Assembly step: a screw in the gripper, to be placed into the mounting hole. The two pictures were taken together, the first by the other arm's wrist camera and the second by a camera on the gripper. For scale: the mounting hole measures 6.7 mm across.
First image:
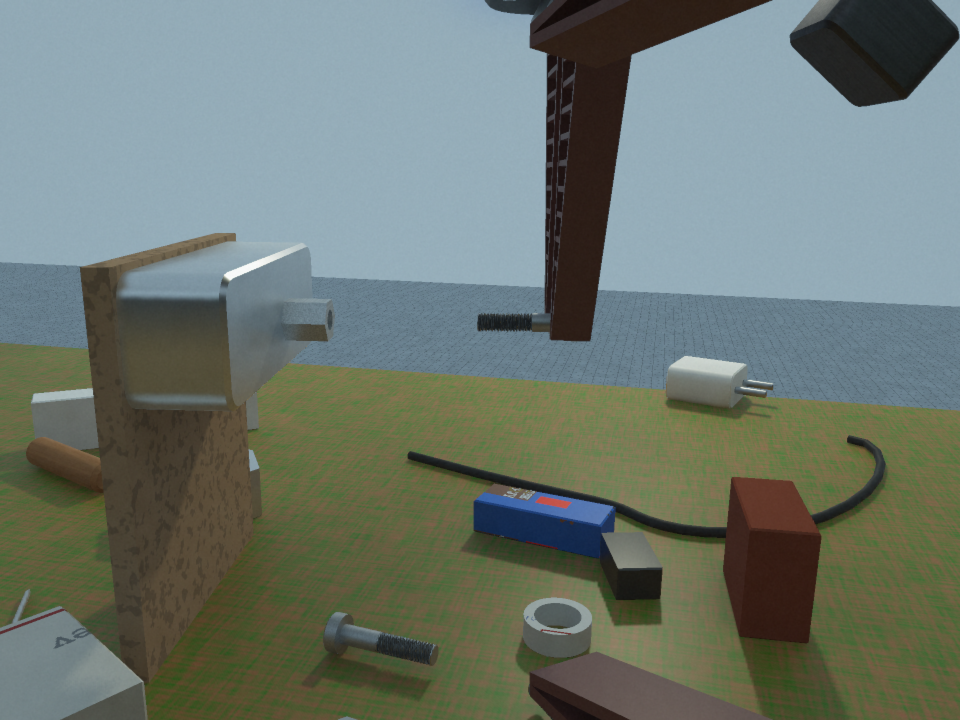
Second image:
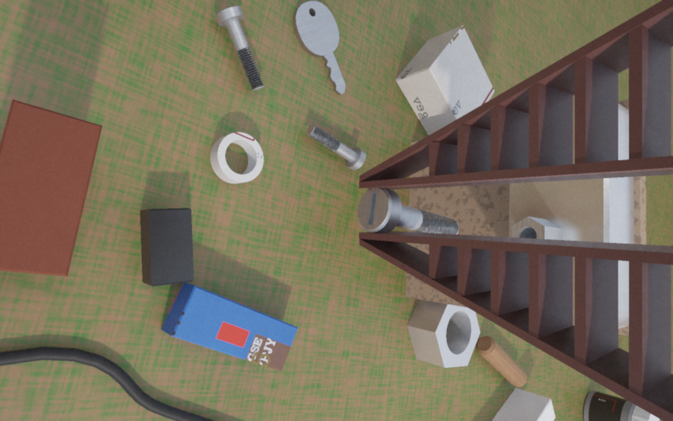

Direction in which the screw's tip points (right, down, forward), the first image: [-0.99, -0.01, 0.14]
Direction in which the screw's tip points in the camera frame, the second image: [0.75, 0.18, 0.64]
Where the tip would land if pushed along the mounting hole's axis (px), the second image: (528, 236)

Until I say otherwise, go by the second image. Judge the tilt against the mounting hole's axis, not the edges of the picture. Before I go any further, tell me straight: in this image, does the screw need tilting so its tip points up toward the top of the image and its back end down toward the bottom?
Yes

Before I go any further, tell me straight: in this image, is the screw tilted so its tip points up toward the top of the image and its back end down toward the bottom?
No
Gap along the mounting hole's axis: 46.4 mm
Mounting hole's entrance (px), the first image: (330, 320)
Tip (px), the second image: (450, 229)

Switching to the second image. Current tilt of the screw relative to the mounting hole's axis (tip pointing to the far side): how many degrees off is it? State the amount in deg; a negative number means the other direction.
1.4
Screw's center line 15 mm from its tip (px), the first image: (526, 322)
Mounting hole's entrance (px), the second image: (527, 235)

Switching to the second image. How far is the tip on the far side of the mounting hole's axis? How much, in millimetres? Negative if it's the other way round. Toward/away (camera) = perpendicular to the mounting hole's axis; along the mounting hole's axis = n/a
-0.3
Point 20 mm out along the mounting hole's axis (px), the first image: (393, 321)
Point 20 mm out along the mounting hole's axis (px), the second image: (498, 233)
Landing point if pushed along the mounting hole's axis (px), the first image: (330, 319)
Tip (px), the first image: (478, 322)
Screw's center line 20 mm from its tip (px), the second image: (406, 217)

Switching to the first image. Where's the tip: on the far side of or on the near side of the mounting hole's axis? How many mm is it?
0.1 mm to the far side

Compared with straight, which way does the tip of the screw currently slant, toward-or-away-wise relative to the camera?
Away from the camera

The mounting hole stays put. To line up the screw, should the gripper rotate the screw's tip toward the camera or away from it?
Rotate the tip 5.5° toward the camera.
